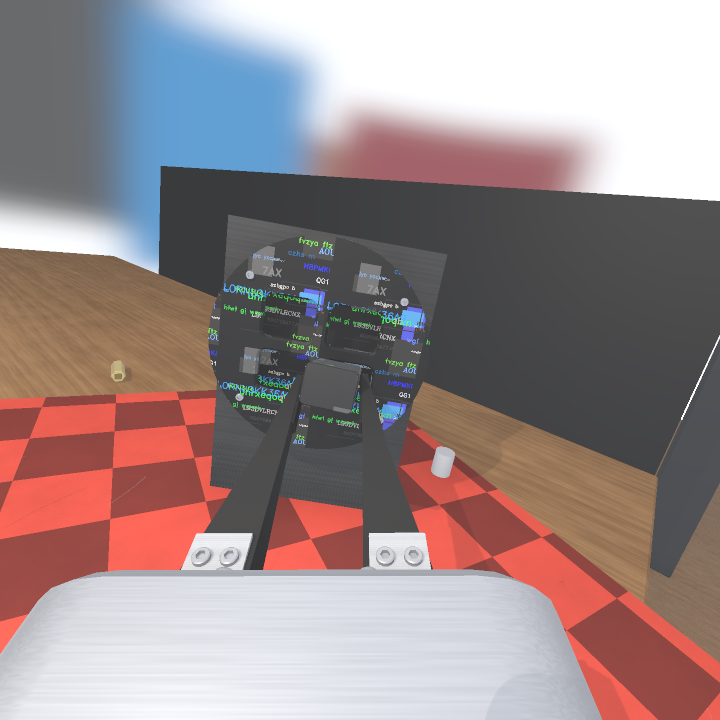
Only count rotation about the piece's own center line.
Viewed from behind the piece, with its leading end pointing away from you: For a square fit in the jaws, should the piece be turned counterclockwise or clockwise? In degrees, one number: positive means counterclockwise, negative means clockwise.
12
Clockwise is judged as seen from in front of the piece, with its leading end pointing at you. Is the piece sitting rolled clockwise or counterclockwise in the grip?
Counterclockwise
